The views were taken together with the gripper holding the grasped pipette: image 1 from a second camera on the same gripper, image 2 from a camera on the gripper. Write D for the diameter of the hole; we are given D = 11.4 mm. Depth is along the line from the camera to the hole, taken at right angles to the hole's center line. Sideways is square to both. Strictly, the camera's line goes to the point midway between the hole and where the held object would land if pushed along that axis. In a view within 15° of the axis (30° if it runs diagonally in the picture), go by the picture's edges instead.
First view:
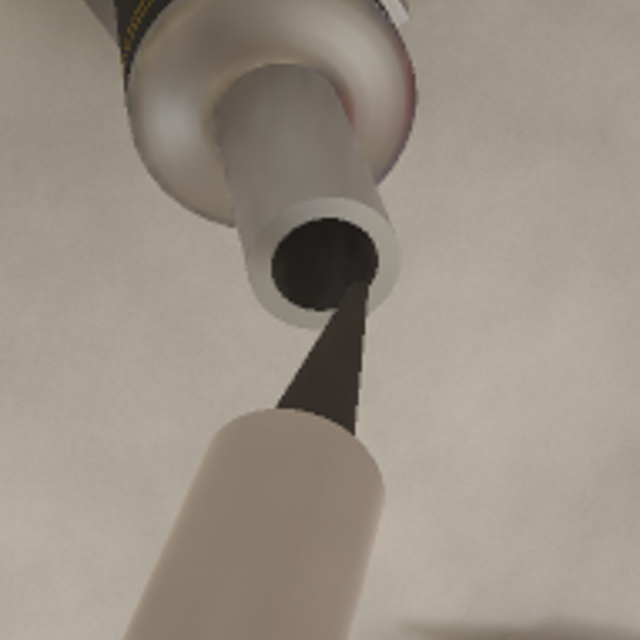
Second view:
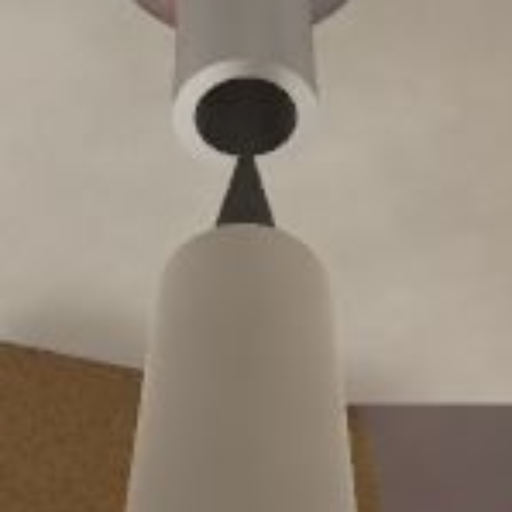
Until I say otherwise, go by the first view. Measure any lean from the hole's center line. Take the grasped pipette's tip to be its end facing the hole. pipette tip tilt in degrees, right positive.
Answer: 17
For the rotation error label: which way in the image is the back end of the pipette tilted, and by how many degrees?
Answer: Left, 17°
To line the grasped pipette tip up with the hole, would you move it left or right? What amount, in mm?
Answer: 2.7 mm left
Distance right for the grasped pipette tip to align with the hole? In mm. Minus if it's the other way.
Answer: -2.7
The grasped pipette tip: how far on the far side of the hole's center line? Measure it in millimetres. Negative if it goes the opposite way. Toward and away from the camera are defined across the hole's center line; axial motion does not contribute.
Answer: 1.5
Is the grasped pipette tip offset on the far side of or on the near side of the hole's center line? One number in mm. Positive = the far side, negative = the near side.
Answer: 1.5
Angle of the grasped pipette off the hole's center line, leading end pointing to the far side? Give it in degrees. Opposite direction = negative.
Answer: 9
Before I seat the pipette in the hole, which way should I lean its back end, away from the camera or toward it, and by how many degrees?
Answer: Away from the camera, by 9 degrees.
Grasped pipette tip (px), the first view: [359, 287]
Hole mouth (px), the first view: [324, 265]
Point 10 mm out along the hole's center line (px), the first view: [340, 317]
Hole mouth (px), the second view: [245, 117]
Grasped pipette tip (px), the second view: [246, 160]
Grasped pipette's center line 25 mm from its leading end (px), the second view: [244, 255]
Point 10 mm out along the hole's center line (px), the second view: [247, 177]
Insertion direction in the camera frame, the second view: [0.00, -0.70, 0.71]
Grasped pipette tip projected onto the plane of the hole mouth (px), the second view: [245, 139]
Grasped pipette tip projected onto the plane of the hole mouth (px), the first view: [353, 269]
